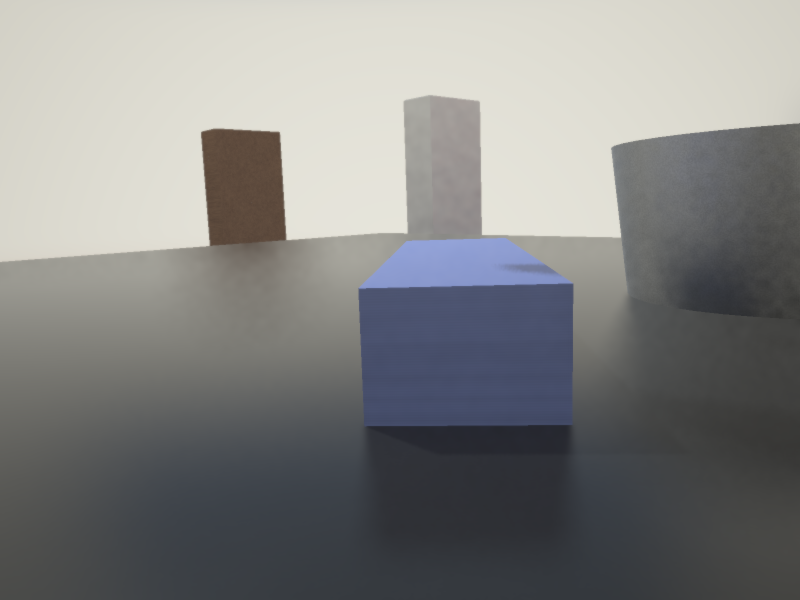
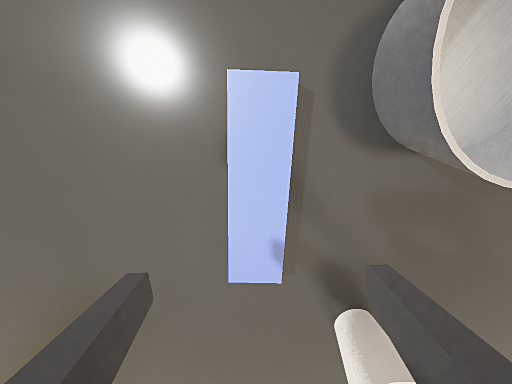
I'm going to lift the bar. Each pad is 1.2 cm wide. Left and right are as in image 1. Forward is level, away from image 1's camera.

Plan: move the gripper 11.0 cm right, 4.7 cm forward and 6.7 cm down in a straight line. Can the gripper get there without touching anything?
Yes.
